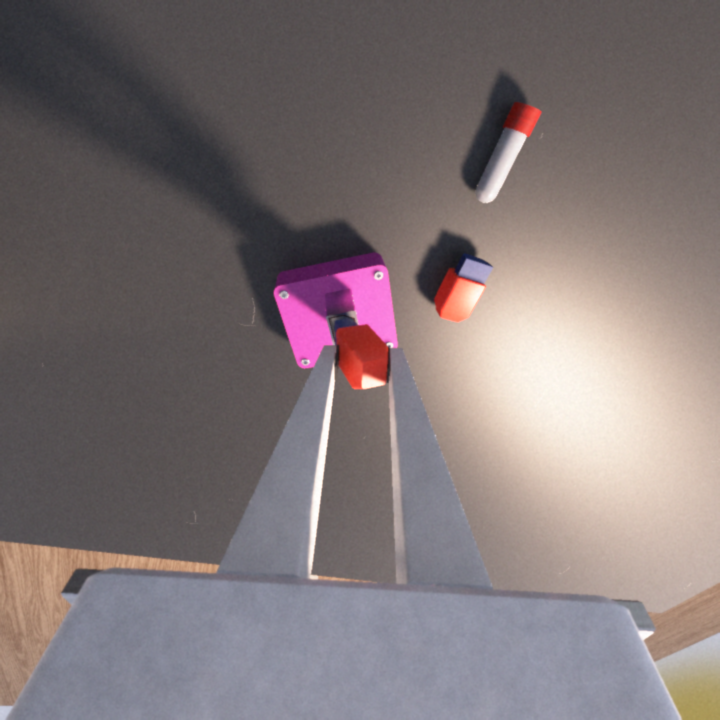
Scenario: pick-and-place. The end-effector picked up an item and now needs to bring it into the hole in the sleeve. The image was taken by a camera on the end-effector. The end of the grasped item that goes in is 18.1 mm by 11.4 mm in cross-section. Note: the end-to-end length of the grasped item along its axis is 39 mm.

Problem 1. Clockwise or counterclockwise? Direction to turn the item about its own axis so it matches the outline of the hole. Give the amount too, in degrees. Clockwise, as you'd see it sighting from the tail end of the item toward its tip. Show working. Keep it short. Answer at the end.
Across its tip, its midline runs from [334, 336] to [355, 332]
Matched to the hole, that would run from [335, 338] to [355, 330]
So it's rolled about 11° clockwise
So: Counterclockwise, 11°
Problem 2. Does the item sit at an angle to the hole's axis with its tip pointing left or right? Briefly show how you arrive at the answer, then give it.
Tip at [345, 334]
30 mm back along its center line: [366, 363]
If it were straight, that would be at [349, 368]
The difference has a component of 17.9 px right
At about 2.21 px/mm, that's 17.9 / 2.21 = 8.1 mm
Its tail end leans asin(8.1 / 30) = 16° that way, so its tip points left
So: Left
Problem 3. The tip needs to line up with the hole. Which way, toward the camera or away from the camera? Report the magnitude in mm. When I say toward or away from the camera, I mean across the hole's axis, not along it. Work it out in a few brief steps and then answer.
Tip at [345, 334], hole at [344, 331]
Gap along the axis ≈ 2.9 mm
Pushed straight in, it lands at [344, 331]
Its miss has a component of 0.0 px toward the camera
Scale that way ≈ 1.64 px/mm
Offset = 0.0 / 1.64 = 0.0 mm
So: 0.0 mm
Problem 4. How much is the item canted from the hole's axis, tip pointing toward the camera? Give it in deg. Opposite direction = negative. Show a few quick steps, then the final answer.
Tip at [345, 334]
30 mm back along its center line: [366, 363]
If it were straight, that would be at [349, 368]
The difference has a component of 2.0 px toward the camera
At about 1.78 px/mm, that's 2.0 / 1.78 = 1.1 mm
Its tail end leans asin(1.1 / 30) = 2° that way, so its tip points away from the camera
So: -2
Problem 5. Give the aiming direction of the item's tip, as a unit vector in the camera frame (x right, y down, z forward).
[-0.34, -0.49, 0.80]
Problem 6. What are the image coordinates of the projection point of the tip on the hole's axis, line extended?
[345, 334]
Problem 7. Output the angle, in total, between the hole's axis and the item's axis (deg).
16°
